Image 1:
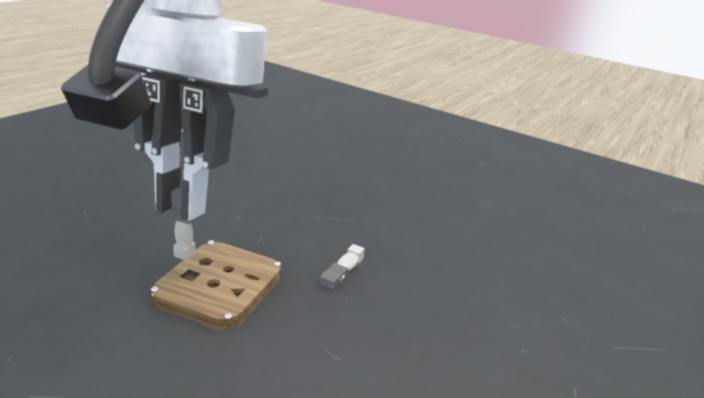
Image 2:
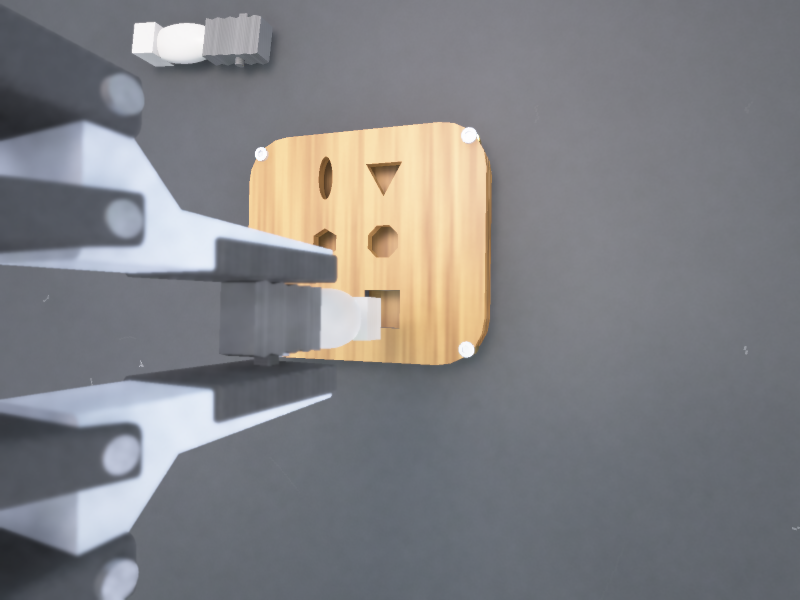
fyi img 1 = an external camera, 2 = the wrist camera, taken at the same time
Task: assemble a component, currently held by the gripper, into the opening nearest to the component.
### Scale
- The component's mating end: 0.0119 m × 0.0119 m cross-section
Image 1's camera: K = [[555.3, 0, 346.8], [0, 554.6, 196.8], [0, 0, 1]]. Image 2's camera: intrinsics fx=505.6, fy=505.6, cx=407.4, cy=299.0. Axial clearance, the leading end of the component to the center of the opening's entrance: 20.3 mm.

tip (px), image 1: [184, 255]
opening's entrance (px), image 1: [190, 275]
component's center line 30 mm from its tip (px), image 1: [183, 223]
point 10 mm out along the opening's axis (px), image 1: [189, 265]
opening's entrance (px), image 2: [381, 308]
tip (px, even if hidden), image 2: [362, 318]
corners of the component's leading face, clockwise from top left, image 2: [345, 299], [381, 299], [380, 338], [345, 337]
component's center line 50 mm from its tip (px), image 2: [263, 318]
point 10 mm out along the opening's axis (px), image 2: [370, 309]
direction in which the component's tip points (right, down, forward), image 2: [0.32, 0.04, 0.95]
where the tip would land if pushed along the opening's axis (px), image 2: [386, 317]
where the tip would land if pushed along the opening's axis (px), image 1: [186, 275]

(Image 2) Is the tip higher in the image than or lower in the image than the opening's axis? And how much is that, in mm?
lower, 2.8 mm

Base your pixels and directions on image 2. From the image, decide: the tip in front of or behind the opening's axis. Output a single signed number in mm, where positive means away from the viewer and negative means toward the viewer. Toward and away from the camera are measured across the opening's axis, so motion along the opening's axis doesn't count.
-1.6

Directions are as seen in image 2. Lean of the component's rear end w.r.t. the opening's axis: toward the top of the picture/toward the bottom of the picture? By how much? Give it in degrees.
up, 1.4 degrees

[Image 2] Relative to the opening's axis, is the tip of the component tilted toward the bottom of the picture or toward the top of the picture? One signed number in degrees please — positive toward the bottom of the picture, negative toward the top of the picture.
+1.4

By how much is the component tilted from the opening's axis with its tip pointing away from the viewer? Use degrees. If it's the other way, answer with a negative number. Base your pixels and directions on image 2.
-0.7
